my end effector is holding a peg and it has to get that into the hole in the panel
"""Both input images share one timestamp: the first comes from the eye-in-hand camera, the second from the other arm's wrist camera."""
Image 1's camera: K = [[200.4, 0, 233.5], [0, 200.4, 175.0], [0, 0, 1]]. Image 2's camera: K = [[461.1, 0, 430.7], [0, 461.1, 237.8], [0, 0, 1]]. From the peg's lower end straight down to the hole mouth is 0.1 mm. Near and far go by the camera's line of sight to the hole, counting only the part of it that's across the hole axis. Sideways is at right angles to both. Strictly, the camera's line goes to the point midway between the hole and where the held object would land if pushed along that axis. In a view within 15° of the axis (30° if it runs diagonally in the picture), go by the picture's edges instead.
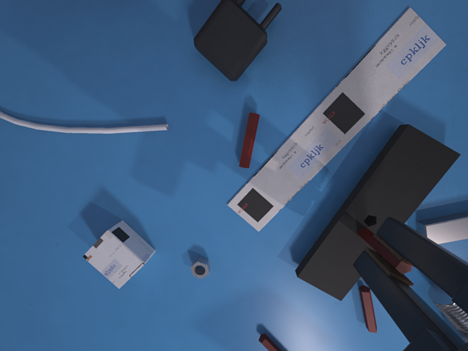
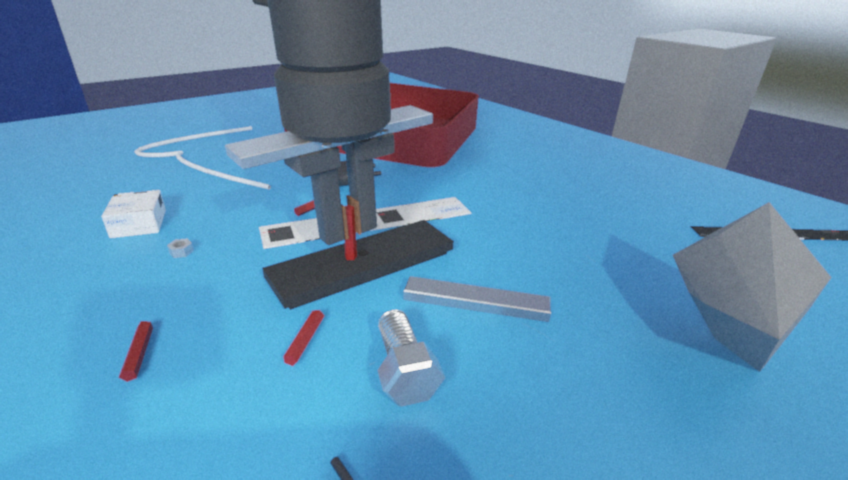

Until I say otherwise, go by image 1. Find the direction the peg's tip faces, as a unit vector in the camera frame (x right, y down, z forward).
[0.08, -0.19, 0.98]
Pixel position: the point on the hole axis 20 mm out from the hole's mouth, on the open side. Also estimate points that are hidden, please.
(392, 235)
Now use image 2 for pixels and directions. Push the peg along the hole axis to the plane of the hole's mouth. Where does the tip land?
(351, 257)
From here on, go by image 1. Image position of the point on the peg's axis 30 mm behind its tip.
(396, 260)
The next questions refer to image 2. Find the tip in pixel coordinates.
(350, 257)
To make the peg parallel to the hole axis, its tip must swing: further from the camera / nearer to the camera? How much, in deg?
0°
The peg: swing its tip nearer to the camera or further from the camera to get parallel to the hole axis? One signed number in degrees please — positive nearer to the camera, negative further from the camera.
0
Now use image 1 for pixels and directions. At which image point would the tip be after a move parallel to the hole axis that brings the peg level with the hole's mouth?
(363, 232)
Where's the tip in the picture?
(363, 232)
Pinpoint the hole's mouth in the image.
(370, 220)
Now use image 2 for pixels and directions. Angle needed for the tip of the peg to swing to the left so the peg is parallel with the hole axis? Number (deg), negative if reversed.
0
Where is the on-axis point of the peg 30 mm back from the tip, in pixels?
(348, 215)
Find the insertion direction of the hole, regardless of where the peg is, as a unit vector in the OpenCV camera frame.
[-0.04, 0.86, 0.51]
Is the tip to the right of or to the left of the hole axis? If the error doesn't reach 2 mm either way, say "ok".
left
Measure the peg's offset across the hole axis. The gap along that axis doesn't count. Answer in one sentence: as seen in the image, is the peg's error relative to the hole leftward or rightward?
Its error is leftward.
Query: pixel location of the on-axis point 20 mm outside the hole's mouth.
(362, 225)
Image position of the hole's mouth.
(363, 252)
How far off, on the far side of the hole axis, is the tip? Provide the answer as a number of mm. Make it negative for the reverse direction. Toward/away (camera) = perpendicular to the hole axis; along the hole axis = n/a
-4.8
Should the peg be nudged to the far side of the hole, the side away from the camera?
Yes
